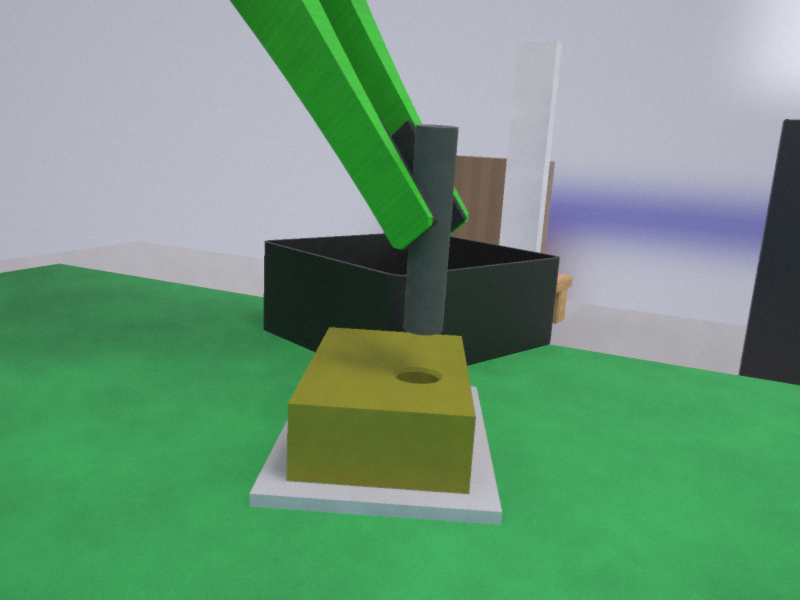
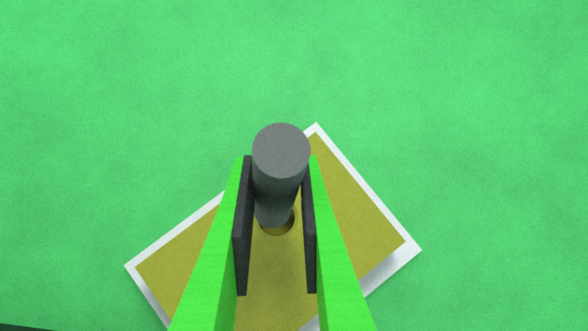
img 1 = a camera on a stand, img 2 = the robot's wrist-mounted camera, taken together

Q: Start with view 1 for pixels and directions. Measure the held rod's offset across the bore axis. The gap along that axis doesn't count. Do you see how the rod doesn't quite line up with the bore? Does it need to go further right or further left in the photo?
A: It needs to go further left.

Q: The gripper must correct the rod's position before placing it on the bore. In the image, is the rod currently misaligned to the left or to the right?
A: To the right

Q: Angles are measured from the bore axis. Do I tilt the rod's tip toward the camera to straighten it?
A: Yes.

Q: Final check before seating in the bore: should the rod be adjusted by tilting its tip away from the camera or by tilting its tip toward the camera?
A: It should be adjusted by tilting its tip 5° toward the camera.
